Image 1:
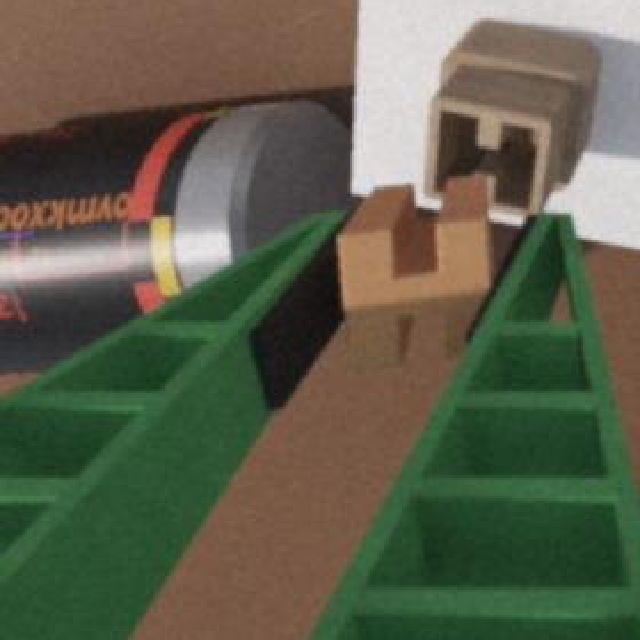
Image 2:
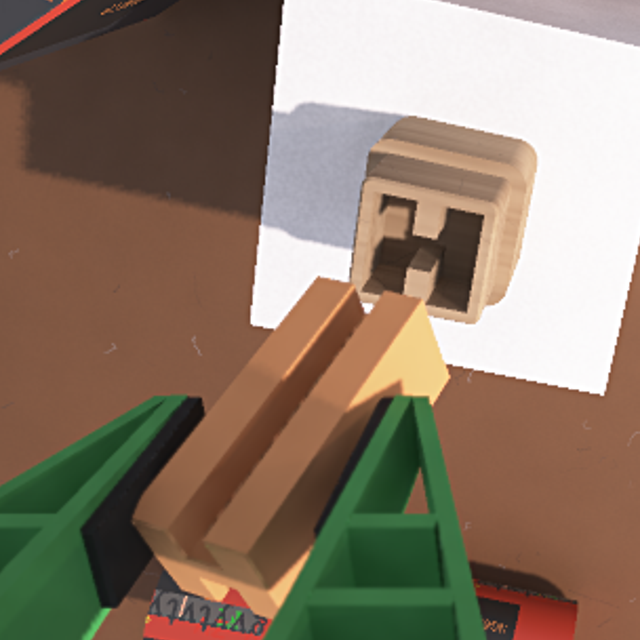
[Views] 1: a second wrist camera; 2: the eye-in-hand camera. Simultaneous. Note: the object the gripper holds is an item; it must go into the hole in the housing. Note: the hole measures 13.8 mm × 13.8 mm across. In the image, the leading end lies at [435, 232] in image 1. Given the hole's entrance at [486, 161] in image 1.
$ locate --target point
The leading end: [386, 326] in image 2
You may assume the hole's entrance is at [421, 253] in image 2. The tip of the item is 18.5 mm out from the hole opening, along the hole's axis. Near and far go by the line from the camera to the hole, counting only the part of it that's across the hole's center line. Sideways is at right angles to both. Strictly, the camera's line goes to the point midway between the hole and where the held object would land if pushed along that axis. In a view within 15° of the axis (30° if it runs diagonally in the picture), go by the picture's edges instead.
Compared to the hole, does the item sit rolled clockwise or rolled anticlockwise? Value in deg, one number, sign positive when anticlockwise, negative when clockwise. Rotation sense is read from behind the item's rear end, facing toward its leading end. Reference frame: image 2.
13
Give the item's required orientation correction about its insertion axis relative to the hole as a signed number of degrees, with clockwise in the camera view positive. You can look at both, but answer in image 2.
13°
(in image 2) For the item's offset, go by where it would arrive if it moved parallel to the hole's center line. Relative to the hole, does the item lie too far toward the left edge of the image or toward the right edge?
It lies too far toward the right edge.
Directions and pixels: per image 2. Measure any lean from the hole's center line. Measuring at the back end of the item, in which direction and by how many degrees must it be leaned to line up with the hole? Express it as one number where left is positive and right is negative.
-4°
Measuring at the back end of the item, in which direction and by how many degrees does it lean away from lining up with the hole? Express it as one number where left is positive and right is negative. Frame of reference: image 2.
+4°
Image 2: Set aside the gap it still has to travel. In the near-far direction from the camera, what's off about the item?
It's too far from the camera.
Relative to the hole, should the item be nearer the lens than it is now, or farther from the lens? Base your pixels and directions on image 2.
Nearer
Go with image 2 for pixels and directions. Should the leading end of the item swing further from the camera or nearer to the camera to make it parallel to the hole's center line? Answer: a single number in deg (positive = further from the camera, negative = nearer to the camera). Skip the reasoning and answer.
30
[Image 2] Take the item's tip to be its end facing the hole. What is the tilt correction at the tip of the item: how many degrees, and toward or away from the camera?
30° away from the camera
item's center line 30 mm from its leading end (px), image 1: [419, 293]
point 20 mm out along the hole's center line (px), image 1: [434, 248]
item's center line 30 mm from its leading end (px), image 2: [216, 566]
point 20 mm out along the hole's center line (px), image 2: [379, 322]
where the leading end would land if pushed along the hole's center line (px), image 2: [424, 262]
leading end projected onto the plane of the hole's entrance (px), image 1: [483, 153]
